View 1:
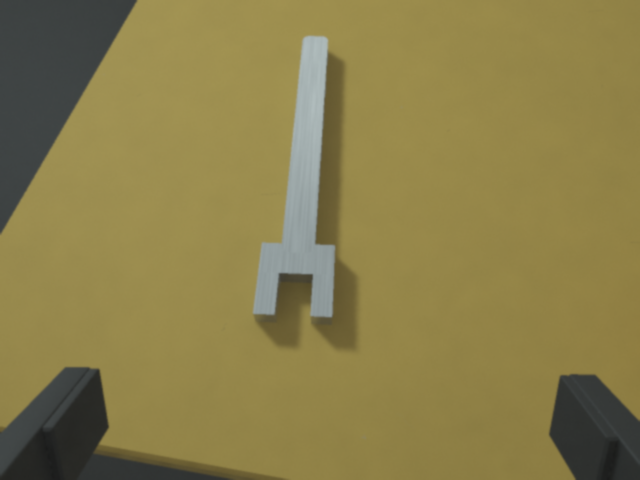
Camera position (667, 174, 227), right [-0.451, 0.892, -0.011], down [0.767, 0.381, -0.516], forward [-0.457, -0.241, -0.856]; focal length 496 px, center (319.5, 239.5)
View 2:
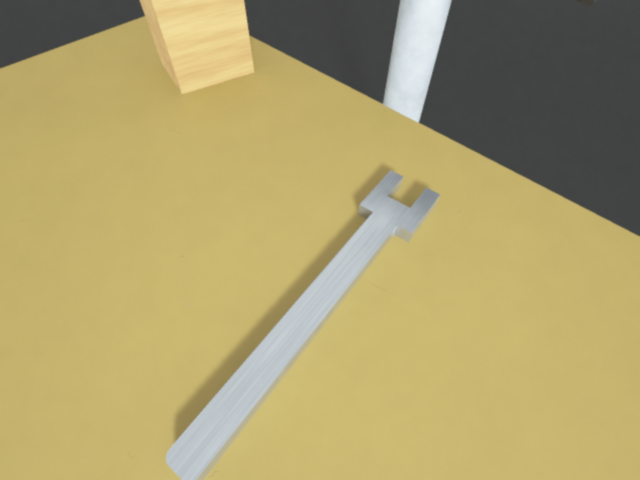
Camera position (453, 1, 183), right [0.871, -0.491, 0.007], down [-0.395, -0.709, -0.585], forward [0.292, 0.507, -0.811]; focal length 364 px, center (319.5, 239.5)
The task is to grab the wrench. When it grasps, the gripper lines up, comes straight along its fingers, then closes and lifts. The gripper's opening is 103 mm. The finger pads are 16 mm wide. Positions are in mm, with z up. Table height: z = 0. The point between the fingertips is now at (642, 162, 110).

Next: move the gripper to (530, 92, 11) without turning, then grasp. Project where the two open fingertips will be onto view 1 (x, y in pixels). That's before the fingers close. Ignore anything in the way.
(207, 193) and (398, 195)

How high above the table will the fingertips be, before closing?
11 mm

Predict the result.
It's held firmly, and lifts cleanly.

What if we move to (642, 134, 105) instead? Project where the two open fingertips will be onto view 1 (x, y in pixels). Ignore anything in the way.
(26, 352) and (430, 358)

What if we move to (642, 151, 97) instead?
(90, 390) and (489, 396)

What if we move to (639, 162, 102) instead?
(127, 392) and (543, 398)

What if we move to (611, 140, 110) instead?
(115, 253) and (497, 257)

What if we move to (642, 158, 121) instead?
(71, 376) and (554, 383)
